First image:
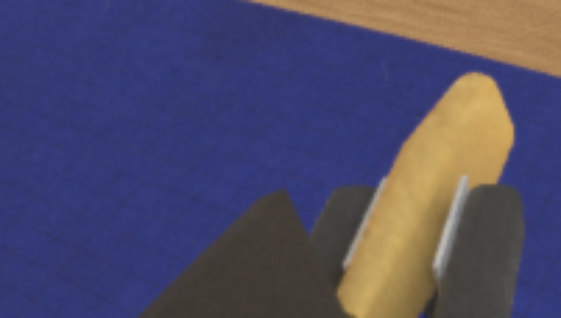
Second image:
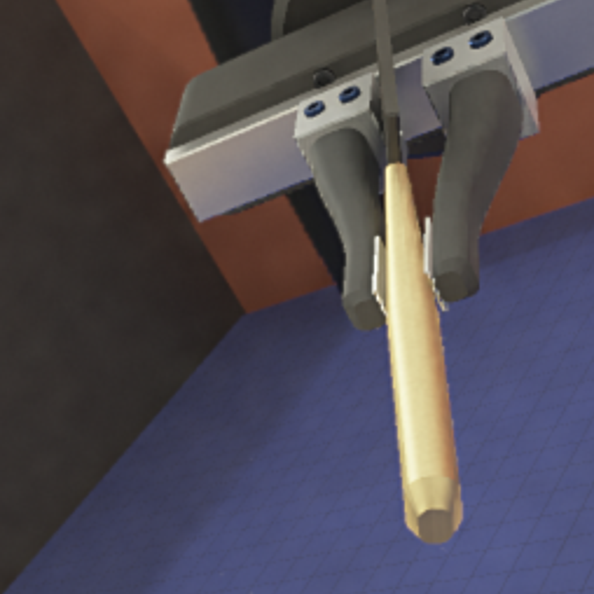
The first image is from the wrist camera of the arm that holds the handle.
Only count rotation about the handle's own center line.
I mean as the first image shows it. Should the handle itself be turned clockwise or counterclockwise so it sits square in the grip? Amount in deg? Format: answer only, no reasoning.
19 degrees clockwise

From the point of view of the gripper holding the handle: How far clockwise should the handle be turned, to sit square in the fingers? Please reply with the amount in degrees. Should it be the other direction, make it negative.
19
